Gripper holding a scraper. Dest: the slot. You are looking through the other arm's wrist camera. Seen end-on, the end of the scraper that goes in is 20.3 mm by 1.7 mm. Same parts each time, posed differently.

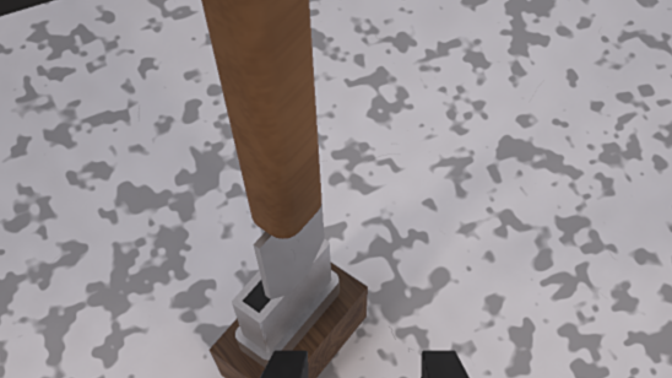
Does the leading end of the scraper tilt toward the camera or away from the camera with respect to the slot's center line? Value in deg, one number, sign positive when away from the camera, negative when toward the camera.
0

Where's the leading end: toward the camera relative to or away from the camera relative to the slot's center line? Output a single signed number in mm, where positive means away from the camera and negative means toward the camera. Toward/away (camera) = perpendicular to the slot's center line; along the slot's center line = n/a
-4

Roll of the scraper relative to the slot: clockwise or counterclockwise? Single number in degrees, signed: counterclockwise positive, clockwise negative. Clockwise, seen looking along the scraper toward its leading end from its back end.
0

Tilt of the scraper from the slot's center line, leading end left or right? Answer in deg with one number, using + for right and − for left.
0
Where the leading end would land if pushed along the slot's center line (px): (297, 282)
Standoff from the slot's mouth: 0 mm

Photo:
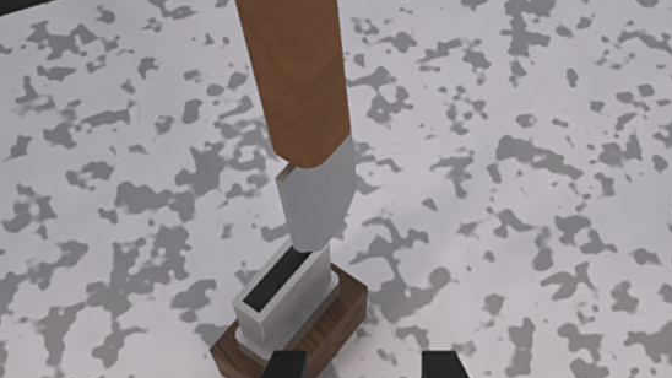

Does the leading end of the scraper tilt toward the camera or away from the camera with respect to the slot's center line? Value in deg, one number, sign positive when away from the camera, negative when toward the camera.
-3

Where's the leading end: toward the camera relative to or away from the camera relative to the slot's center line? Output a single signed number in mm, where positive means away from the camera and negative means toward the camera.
-3

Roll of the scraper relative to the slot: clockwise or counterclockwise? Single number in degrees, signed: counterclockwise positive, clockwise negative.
0

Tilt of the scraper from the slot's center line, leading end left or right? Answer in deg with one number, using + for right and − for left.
4
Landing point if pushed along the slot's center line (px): (331, 277)
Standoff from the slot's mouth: 19 mm

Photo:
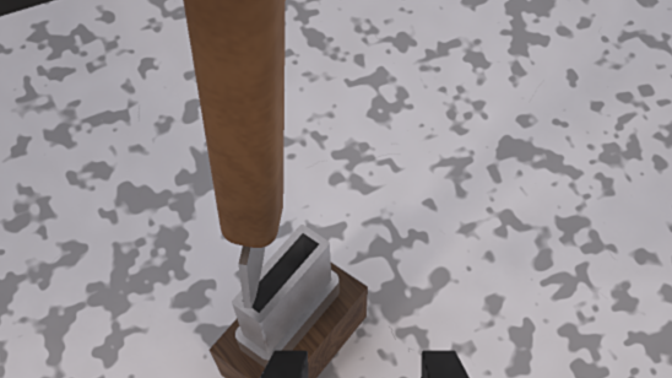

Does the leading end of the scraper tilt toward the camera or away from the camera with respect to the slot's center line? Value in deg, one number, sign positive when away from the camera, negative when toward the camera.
5

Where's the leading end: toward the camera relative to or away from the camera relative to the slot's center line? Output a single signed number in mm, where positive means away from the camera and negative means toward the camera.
-3

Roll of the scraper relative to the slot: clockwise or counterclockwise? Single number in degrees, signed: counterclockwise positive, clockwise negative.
28

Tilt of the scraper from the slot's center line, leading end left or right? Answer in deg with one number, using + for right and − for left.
-4
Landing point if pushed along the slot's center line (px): (258, 287)
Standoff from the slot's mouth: 3 mm
